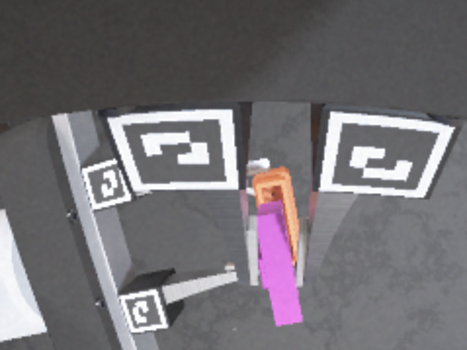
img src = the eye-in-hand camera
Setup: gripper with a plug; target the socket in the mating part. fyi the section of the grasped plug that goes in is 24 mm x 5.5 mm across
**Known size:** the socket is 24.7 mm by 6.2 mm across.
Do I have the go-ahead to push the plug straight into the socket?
Yes. It's lined up and straight, so slide it straight in.
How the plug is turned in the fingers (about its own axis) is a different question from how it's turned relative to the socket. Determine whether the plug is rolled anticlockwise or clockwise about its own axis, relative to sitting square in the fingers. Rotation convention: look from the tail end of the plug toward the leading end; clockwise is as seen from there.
Anticlockwise
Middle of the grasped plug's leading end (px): (278, 247)
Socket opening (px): (278, 224)
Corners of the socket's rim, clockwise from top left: (261, 188), (281, 184), (295, 260), (276, 263)
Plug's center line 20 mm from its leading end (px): (279, 270)
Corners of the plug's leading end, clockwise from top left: (259, 204), (281, 200), (297, 288), (276, 291)
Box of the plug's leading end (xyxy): [259, 200, 297, 291]
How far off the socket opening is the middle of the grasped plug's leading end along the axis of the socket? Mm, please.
Unclear when looking along the axis: probably 15 to 31 mm. A look from the side would settle it.
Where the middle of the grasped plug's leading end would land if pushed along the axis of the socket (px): (278, 224)
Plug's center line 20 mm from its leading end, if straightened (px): (278, 270)
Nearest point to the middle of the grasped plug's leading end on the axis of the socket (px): (278, 247)
